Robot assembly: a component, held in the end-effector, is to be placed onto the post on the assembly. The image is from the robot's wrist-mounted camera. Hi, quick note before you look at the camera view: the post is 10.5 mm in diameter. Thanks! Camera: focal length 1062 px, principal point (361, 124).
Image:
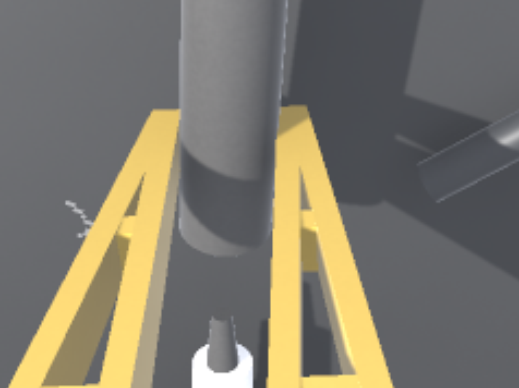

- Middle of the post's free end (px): (221, 314)
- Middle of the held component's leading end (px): (225, 226)
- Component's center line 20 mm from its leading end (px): (230, 111)
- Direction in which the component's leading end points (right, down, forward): [-0.10, 0.82, 0.57]
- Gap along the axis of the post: 20.2 mm
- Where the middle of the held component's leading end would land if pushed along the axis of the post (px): (226, 332)
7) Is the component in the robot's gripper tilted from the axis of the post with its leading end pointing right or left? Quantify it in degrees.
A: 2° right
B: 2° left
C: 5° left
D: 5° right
B
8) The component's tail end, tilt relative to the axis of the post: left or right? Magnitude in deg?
Right, 2°
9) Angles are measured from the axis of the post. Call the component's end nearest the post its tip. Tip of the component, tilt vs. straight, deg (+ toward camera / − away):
-4°
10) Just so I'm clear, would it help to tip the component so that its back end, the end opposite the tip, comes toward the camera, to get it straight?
No
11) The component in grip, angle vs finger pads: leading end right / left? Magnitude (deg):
Left, 6°
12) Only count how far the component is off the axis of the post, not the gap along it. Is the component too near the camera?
Yes
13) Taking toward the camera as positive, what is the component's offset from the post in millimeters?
4.2 mm
